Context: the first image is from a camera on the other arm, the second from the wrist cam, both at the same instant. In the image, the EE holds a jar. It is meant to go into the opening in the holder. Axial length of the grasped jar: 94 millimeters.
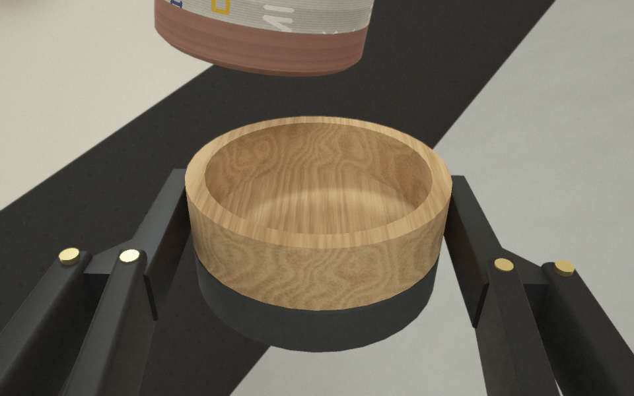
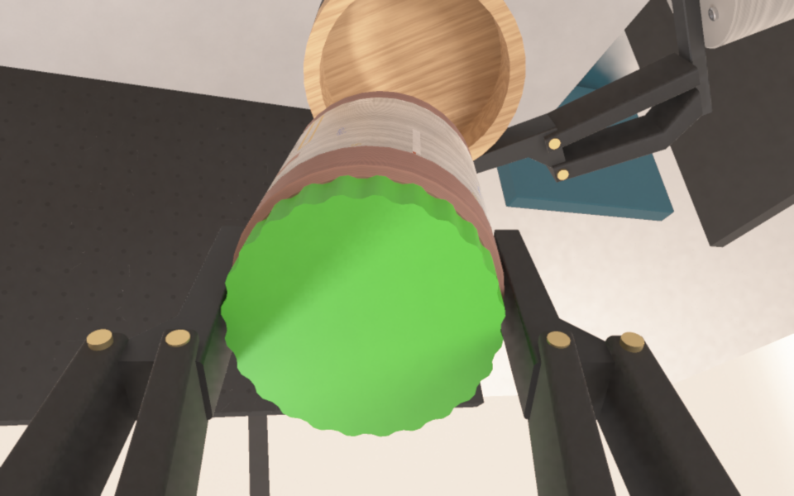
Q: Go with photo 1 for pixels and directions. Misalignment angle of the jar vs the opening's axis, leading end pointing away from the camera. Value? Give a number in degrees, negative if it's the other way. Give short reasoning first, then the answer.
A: Leading end at [260, 41]
10 mm back along its center line: [264, 8]
If it were straight, that would be at [259, 8]
The difference has a component of 0.1 px closer to the camera
At about 0.72 px/mm, that's 0.1 / 0.72 = 0.1 mm
Its back end leans asin(0.1 / 10) = 1° that way, so its leading end points farther from the camera
Answer: 1
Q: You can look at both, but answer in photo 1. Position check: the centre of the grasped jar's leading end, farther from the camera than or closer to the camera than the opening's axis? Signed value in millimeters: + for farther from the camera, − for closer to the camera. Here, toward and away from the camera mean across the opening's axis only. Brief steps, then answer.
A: Photo 1: leading end at [260, 41], opening at [318, 168]
Photo 2: leading end at [382, 182], opening at [414, 79]
Let g be the gap along the axis, d the offset away from photo 1's camera, and s the offset to the right in photo 1
s ≈ -17.9 mm
In photo 1 it looks 39.7 mm out along the axis: 0.88 g + 0.48 d + 0.03 s = 39.7
In photo 2 it looks -16.9 mm across the axis (right is positive): -0.97 d - 0.26 s = -16.9
Solving: g = 33.6 mm, d = 22.2 mm
Answer: 22.2
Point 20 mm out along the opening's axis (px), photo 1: [320, 108]
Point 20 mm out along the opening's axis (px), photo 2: [417, 98]
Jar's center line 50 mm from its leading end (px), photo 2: [374, 242]
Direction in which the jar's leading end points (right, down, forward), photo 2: [0.02, -0.43, 0.90]
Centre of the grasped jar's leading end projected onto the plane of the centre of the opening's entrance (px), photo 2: [381, 143]
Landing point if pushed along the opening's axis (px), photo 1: [264, 137]
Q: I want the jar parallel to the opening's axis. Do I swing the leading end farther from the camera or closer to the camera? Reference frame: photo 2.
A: Closer
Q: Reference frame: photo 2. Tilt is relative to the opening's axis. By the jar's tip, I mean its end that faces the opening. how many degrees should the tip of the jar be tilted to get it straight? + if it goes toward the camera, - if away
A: +8°
